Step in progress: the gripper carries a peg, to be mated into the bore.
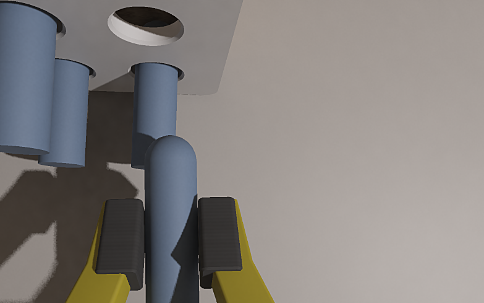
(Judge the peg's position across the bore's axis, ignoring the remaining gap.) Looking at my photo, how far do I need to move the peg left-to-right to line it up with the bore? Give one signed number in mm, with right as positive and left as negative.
-7.6 mm
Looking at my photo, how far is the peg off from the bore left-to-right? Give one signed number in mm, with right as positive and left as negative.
+7.6 mm
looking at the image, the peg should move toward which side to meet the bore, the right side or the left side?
the left side
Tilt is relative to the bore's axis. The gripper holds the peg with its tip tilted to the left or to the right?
The tip is tilted to the left.
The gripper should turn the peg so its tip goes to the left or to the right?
So the tip goes to the right.
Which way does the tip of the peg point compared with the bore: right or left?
Left
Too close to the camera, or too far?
Too far.
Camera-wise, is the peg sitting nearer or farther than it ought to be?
farther
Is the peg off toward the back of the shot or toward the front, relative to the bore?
Toward the back
